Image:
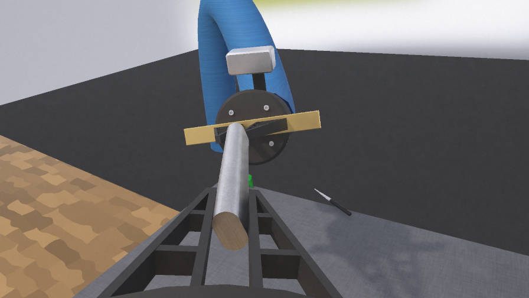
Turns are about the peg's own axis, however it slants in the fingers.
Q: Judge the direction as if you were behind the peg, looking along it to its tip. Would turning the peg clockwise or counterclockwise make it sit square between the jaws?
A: Clockwise
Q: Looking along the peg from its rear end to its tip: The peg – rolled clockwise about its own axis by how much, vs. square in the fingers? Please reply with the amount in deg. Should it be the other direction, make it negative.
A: -27
